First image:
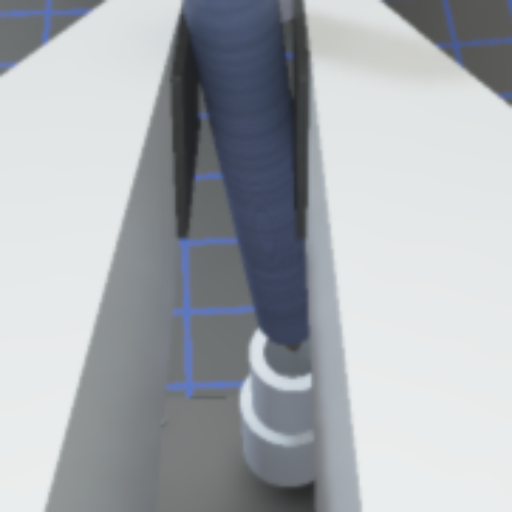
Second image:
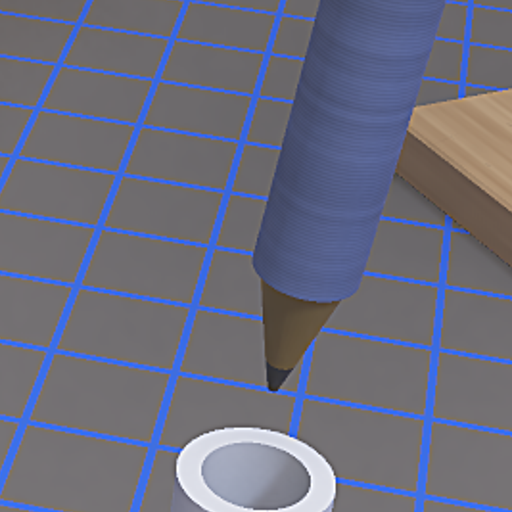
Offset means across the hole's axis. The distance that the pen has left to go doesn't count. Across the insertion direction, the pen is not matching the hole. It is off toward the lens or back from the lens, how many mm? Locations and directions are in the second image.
Back from the lens, 2.8 mm.
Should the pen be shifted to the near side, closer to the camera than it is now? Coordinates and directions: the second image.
Yes
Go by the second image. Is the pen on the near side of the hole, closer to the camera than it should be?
No
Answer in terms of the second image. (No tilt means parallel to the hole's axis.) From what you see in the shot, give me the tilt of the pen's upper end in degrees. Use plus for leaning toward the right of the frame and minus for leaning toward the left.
5°
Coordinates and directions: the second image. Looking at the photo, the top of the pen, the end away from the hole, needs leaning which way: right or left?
left
